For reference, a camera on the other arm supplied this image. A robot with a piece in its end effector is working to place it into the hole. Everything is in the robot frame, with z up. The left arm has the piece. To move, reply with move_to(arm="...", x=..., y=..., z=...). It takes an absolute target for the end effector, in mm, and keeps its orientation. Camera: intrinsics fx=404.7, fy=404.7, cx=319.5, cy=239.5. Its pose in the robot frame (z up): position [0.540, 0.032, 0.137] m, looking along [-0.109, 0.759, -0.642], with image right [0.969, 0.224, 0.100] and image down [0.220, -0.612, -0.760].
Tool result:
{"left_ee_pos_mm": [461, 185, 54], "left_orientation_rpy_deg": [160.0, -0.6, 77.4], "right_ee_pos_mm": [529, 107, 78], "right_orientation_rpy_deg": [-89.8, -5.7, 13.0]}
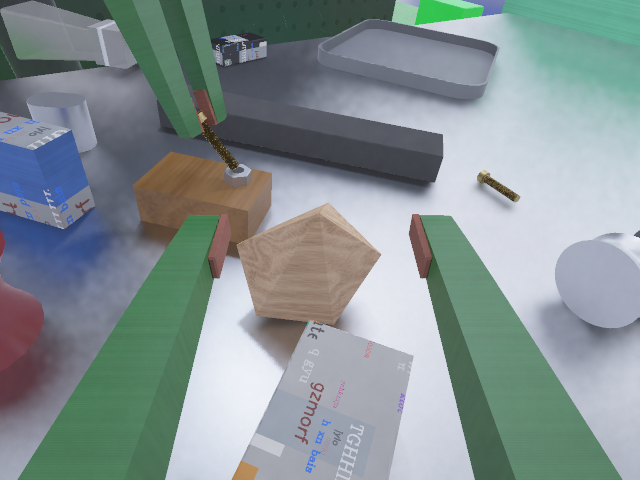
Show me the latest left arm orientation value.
[160.0, -0.6, 77.4]
